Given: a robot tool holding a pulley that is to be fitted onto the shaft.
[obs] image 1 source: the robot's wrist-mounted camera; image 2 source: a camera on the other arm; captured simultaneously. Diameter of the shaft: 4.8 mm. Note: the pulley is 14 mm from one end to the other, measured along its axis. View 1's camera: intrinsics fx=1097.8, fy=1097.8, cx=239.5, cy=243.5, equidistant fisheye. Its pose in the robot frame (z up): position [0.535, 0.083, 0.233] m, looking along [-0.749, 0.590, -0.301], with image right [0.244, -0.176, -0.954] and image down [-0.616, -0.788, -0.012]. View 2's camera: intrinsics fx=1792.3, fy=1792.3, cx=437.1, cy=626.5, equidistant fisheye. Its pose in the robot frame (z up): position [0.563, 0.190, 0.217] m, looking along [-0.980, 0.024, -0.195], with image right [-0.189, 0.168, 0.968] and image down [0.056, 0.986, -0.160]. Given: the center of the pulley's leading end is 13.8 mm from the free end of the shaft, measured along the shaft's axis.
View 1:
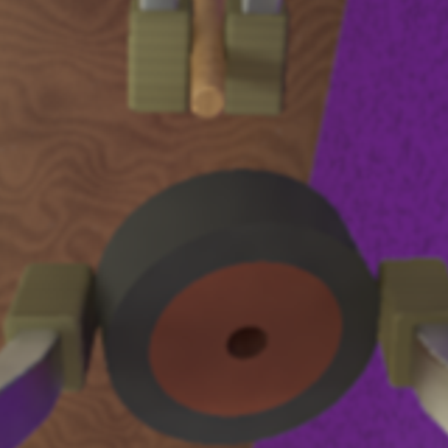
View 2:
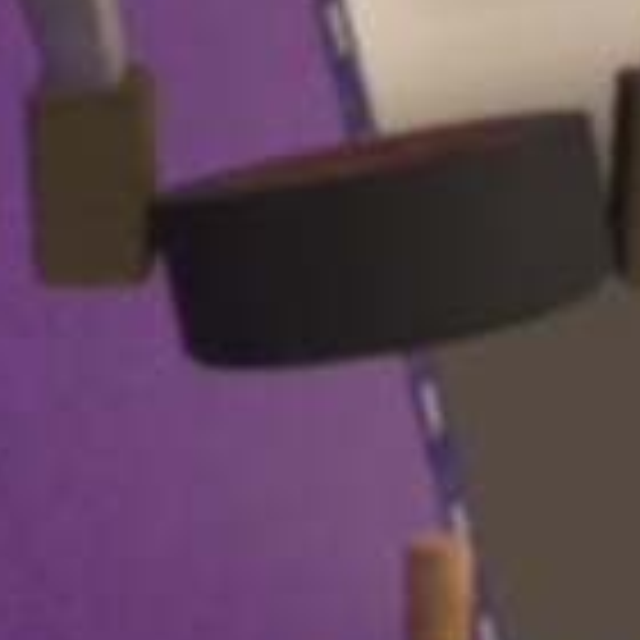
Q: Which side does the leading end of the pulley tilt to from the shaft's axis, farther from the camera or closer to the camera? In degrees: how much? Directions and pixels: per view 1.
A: farther, 1°
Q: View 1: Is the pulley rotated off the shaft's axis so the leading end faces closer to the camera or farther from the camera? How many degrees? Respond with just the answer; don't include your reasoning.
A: farther, 1°
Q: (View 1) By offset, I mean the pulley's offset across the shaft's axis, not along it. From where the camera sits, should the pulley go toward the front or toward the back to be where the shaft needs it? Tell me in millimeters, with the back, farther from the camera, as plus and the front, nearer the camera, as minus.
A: -20 mm
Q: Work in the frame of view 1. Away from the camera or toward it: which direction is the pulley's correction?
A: Toward the camera.
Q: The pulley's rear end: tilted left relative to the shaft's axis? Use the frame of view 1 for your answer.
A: no
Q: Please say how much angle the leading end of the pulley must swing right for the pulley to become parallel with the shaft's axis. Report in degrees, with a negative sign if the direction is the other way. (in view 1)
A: 11
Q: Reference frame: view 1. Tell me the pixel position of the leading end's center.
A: (225, 280)
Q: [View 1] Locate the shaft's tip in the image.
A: (208, 103)
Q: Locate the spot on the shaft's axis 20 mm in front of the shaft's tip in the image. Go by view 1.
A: (208, 181)
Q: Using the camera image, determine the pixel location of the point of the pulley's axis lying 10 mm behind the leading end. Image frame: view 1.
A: (241, 325)
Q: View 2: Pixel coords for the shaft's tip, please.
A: (437, 540)
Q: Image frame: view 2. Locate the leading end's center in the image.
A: (400, 313)
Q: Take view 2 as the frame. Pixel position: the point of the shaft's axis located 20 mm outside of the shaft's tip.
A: (437, 267)
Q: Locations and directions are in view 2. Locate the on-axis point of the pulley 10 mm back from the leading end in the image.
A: (377, 194)
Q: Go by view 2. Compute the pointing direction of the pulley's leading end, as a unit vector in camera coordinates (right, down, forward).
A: [0.19, 0.92, 0.33]
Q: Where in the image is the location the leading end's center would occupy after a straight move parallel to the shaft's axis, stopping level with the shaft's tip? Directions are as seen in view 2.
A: (401, 476)
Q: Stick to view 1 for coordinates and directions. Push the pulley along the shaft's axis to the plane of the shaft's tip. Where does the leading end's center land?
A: (224, 222)
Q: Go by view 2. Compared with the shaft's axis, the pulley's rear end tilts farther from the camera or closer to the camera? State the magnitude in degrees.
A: closer, 1°
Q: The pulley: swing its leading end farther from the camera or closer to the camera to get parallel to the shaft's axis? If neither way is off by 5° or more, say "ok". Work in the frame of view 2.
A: ok
